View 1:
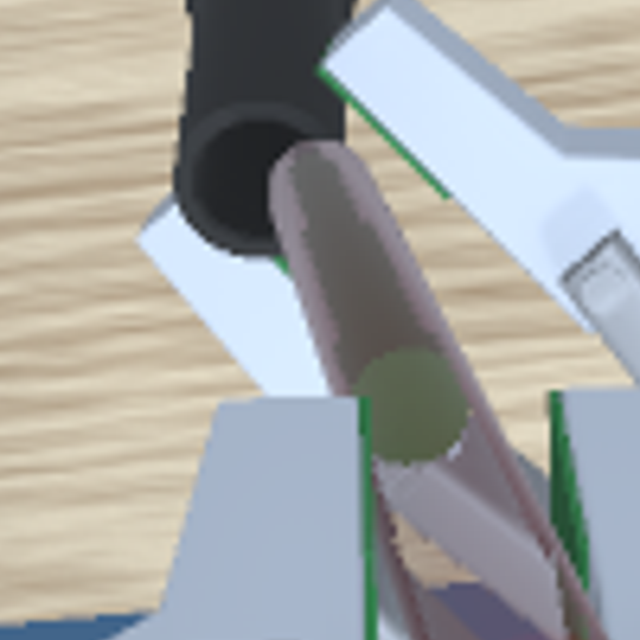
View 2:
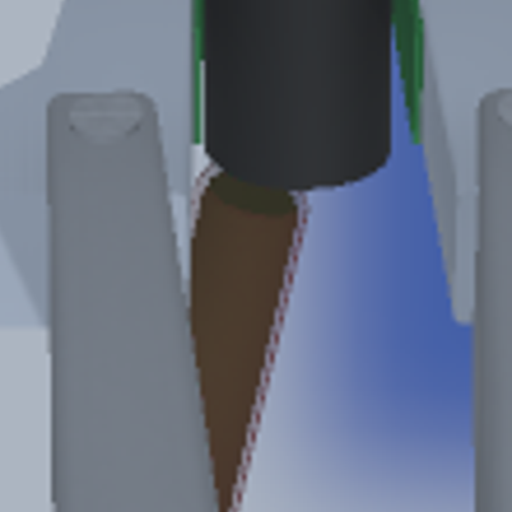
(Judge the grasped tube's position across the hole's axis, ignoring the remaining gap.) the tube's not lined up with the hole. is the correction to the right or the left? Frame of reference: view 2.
to the right

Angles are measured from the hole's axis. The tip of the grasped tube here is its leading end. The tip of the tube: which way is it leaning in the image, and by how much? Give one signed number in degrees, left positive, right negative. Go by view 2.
-12°

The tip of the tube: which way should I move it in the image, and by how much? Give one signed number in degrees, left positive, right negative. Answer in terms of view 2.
12°

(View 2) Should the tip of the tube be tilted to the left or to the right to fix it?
The tip should be tilted to the left.

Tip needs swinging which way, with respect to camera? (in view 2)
Away from the camera.

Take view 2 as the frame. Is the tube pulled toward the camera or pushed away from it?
pulled
